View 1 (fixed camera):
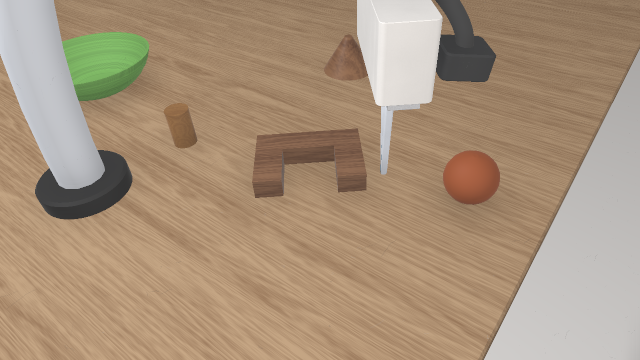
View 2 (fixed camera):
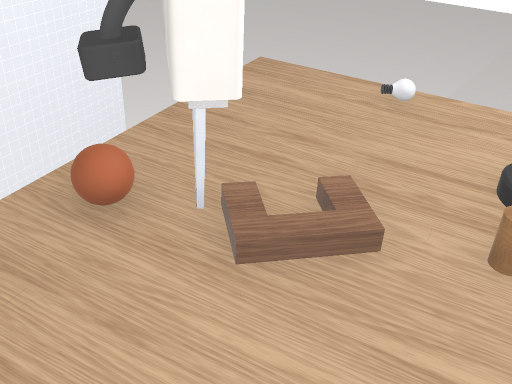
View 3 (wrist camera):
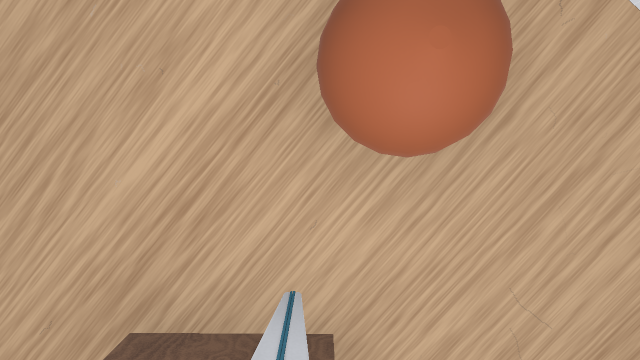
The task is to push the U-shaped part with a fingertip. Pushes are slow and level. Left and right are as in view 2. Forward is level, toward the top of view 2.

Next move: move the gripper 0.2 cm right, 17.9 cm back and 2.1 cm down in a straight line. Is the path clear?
No
